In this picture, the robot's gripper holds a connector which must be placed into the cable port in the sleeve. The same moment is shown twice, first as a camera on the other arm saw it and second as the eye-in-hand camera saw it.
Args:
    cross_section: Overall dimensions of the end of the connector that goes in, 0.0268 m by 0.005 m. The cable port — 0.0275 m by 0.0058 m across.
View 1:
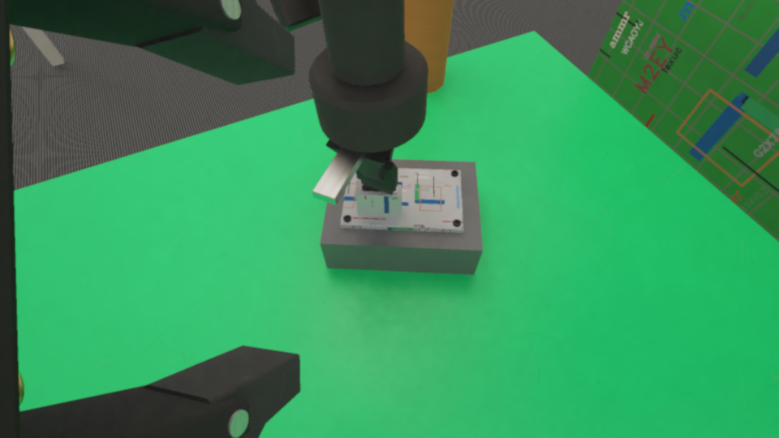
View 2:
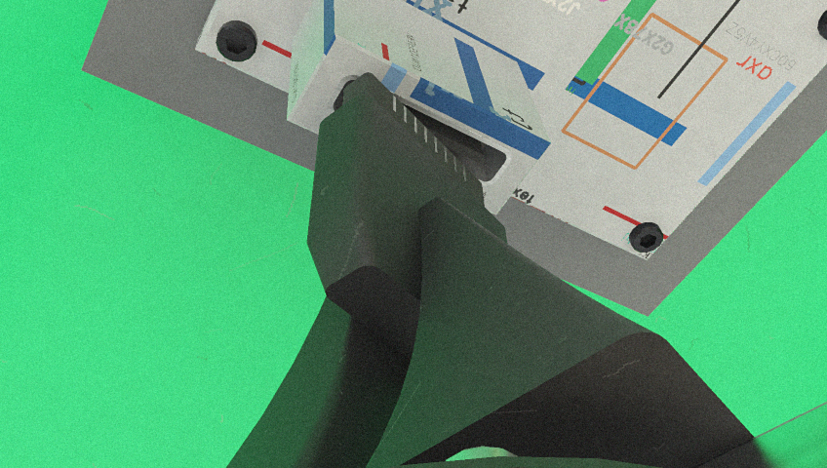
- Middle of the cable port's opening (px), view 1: (379, 188)
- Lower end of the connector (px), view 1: (377, 186)
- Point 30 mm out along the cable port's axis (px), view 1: (377, 162)
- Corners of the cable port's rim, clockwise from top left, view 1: (362, 184), (396, 185), (396, 191), (361, 190)
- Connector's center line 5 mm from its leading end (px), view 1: (377, 183)
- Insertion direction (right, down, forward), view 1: [0.01, 0.56, 0.83]
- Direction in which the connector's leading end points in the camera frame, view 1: [0.01, 0.44, 0.90]
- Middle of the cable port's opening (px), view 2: (422, 133)
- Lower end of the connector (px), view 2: (416, 139)
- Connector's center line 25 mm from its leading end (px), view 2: (420, 262)
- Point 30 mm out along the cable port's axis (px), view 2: (445, 259)
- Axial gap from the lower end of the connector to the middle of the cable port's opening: 2 mm
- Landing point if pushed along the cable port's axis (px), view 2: (415, 132)
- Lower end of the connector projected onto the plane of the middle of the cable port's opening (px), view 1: (377, 188)
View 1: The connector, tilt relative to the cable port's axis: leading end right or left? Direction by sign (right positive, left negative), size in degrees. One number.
1
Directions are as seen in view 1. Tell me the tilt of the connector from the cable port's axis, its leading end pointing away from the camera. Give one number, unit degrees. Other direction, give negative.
8
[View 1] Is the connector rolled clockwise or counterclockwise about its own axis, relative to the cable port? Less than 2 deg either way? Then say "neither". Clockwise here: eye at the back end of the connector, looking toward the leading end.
Clockwise
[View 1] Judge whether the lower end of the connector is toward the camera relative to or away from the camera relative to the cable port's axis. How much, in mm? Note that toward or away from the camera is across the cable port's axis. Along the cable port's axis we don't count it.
0 mm
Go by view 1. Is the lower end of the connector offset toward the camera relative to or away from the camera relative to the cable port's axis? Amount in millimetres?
0 mm
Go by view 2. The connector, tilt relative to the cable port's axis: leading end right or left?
Right
